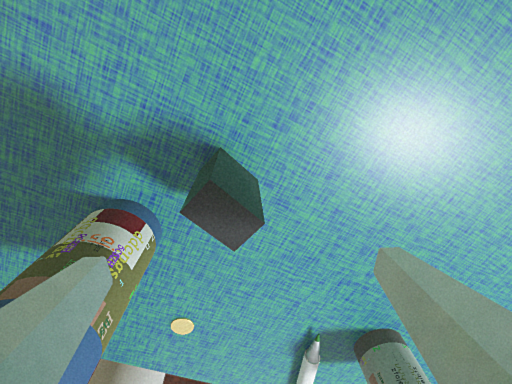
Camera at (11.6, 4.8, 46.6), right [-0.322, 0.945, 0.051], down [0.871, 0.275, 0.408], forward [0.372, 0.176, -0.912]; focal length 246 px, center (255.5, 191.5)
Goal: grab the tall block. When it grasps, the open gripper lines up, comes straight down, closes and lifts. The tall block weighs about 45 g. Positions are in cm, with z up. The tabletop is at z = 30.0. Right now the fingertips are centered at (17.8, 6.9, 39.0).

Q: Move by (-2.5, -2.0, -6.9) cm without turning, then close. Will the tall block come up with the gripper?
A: No.
